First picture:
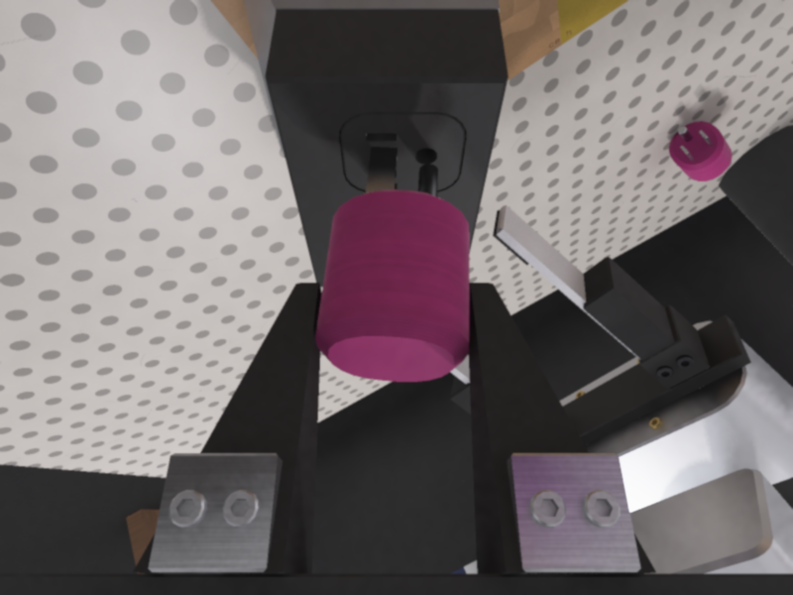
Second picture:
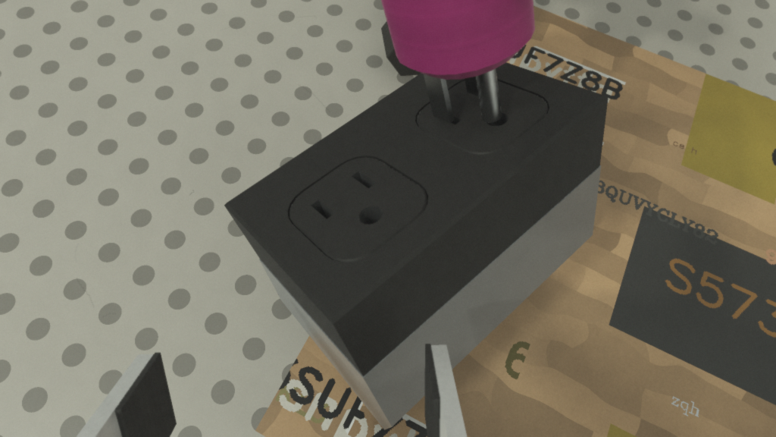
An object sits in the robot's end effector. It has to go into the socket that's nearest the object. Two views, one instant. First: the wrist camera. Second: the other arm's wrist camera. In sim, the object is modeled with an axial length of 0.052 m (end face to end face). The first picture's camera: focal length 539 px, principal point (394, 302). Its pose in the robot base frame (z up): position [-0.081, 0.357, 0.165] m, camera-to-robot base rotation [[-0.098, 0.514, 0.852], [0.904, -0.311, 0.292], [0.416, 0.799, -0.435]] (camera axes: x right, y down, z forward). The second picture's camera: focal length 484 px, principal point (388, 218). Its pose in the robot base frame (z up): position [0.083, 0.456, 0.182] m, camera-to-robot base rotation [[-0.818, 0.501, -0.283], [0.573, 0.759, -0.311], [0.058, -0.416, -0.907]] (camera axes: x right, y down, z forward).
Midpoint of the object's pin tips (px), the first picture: (405, 167)
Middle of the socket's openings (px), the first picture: (402, 156)
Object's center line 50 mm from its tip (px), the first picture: (391, 352)
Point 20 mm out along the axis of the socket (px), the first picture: (403, 221)
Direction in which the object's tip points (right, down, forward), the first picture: [0.07, -0.88, 0.47]
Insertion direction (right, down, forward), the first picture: [0.00, -0.88, 0.48]
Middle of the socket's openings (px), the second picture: (479, 111)
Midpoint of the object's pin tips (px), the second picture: (475, 112)
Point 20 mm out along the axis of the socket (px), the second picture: (472, 40)
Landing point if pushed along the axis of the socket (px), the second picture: (475, 117)
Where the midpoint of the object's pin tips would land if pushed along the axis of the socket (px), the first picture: (405, 163)
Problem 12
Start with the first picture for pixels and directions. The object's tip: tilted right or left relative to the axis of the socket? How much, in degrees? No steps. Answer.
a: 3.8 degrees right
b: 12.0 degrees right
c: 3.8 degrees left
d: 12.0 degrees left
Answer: a
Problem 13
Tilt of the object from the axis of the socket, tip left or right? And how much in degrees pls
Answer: Right, 3.8 degrees
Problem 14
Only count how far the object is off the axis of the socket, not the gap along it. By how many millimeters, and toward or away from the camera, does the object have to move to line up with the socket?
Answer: 2 mm toward the camera.
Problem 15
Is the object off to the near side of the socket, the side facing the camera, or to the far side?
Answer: far
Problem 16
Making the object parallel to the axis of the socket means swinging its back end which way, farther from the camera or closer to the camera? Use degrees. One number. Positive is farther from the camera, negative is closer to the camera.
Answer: -0.1
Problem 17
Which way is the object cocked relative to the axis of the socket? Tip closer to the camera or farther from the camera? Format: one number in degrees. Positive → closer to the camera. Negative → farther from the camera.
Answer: 0.1
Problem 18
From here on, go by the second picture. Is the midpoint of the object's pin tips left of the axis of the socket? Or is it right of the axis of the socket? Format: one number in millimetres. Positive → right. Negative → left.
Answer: -1
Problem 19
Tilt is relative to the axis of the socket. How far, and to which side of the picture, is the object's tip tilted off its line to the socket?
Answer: 2.7° to the right
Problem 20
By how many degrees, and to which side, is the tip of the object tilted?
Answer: 2.7° to the right
